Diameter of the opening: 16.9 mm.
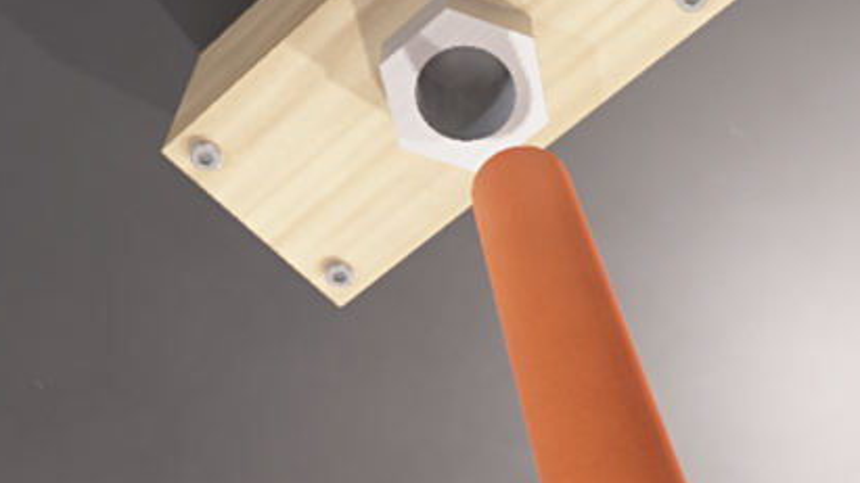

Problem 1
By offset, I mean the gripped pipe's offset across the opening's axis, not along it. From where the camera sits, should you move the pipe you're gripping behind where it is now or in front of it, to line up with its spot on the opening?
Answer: In front
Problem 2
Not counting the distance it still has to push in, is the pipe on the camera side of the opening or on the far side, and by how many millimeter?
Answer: On the far side, 11.6 mm.
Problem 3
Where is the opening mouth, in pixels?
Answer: [465, 95]
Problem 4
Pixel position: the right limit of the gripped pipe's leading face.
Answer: [569, 186]
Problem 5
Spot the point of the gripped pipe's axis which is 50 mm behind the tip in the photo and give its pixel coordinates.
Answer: [575, 366]
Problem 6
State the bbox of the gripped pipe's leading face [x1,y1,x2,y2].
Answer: [471, 145, 569, 235]
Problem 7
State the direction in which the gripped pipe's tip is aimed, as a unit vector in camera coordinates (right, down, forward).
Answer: [-0.18, -0.62, 0.76]
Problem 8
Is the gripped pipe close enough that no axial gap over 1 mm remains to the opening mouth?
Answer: no
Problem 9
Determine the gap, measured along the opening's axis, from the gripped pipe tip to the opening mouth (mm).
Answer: 12.6 mm
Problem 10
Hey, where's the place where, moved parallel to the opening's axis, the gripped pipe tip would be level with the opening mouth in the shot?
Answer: [517, 156]
